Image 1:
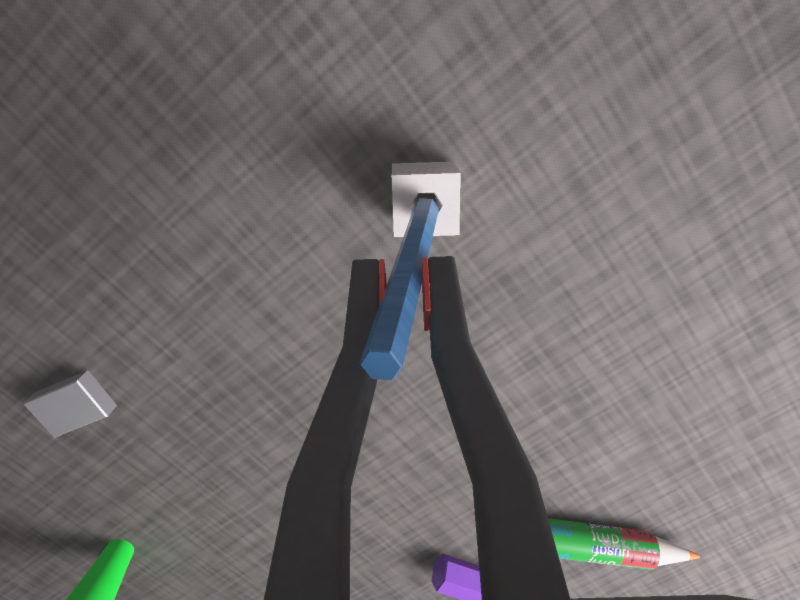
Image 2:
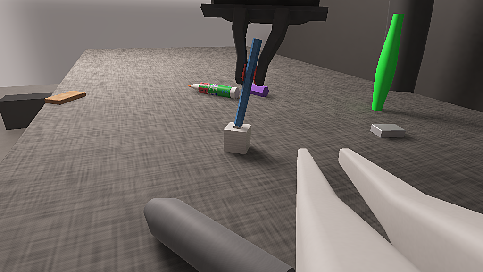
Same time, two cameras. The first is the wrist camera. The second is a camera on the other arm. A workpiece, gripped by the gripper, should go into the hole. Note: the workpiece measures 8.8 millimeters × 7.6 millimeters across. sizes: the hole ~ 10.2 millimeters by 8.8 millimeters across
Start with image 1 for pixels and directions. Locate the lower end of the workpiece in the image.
[426, 209]

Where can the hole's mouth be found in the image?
[426, 206]

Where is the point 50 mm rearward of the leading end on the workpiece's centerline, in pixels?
[404, 283]

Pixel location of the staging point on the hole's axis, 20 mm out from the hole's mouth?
[430, 222]

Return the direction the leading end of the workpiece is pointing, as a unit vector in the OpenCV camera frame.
[0.15, -0.53, 0.84]

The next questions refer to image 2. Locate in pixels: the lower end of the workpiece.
[238, 125]

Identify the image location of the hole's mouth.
[237, 127]

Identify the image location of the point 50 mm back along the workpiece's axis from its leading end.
[249, 75]

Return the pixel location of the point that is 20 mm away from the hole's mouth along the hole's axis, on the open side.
[238, 107]

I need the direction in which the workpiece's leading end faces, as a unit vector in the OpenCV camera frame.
[-0.22, 0.92, 0.32]

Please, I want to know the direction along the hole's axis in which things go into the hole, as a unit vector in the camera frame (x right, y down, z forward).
[-0.03, 0.91, 0.40]

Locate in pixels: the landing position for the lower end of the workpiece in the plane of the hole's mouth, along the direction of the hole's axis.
[238, 126]

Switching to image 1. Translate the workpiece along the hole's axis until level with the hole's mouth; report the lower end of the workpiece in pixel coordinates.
[425, 207]

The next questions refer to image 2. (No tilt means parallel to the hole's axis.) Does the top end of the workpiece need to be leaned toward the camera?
Yes

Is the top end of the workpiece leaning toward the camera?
No

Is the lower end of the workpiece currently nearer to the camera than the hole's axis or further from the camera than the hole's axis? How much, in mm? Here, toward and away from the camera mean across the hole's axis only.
further, 0.6 mm

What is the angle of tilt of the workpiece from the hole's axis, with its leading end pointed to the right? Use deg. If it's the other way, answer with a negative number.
-11.0

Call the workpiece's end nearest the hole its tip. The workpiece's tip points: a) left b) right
a
